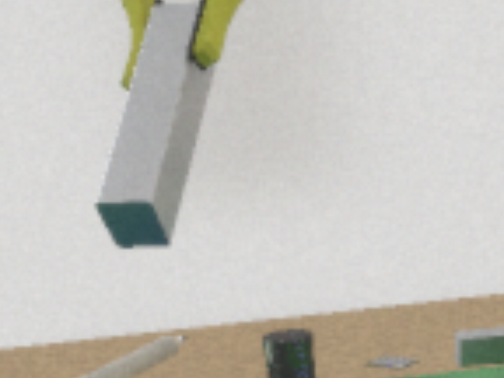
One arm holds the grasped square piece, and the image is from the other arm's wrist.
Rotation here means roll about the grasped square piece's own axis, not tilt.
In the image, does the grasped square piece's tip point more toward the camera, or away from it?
Toward
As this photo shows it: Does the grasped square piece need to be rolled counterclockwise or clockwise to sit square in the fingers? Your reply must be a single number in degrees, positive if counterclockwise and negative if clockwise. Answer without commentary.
21
